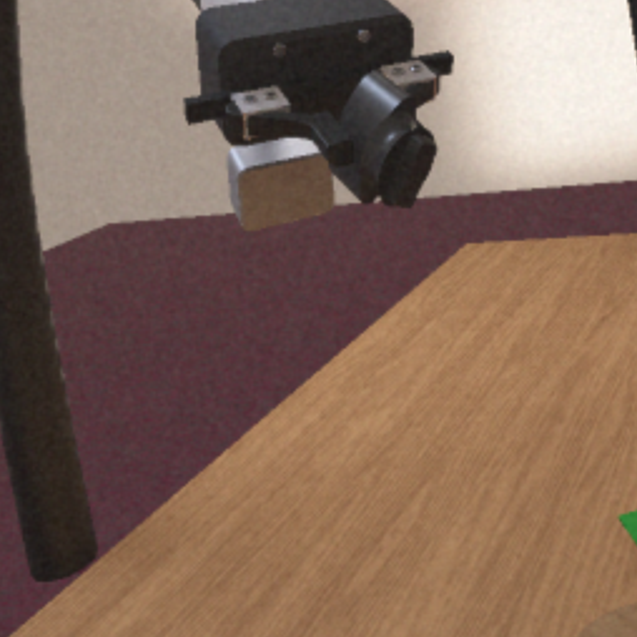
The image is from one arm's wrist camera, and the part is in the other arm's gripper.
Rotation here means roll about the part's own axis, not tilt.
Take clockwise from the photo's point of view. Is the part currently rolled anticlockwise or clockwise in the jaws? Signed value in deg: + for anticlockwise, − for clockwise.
-27.3
